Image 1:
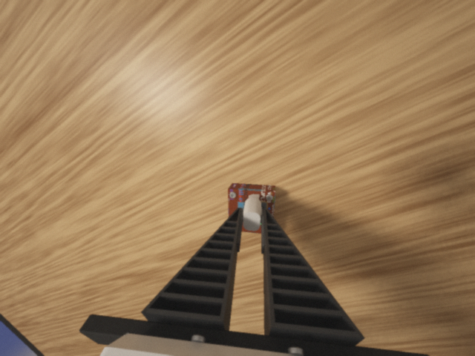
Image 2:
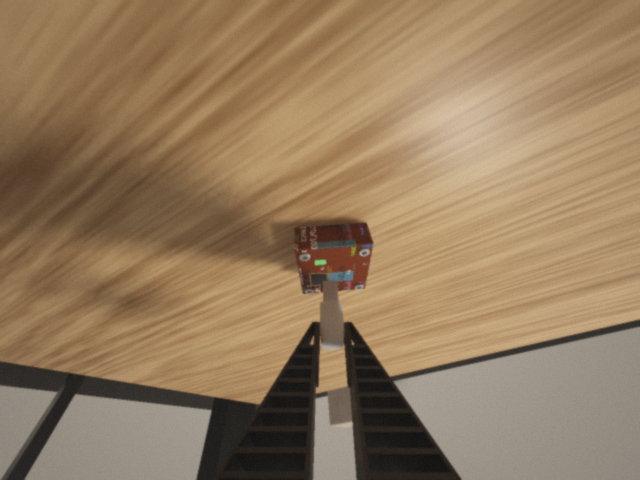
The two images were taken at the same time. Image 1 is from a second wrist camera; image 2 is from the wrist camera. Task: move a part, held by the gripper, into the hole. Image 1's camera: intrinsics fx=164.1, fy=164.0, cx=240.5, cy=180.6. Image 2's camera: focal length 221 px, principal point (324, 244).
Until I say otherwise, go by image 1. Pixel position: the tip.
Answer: (253, 199)

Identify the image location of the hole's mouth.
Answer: (261, 207)

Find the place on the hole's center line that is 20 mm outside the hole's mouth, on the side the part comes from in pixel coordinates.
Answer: (259, 218)

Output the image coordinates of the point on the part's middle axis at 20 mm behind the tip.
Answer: (252, 209)

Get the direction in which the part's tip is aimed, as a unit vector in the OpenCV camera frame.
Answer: [0.11, -0.30, 0.95]

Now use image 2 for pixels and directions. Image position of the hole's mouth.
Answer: (318, 279)

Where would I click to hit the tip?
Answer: (330, 285)

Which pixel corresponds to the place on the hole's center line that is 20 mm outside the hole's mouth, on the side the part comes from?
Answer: (321, 305)

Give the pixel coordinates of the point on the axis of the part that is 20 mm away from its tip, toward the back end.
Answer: (331, 312)

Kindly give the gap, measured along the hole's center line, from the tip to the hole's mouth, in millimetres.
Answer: 1

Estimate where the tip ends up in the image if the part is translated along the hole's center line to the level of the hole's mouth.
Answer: (329, 285)

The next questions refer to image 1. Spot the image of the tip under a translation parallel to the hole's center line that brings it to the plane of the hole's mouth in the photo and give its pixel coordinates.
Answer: (253, 199)

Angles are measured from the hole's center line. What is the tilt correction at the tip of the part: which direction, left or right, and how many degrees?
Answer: Right, 4°

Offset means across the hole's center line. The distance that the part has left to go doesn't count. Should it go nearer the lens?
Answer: No

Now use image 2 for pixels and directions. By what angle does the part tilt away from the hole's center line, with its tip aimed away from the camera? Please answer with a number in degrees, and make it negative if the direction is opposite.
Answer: -1

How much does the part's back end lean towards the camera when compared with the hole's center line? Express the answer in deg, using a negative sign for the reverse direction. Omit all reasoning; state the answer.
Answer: -1
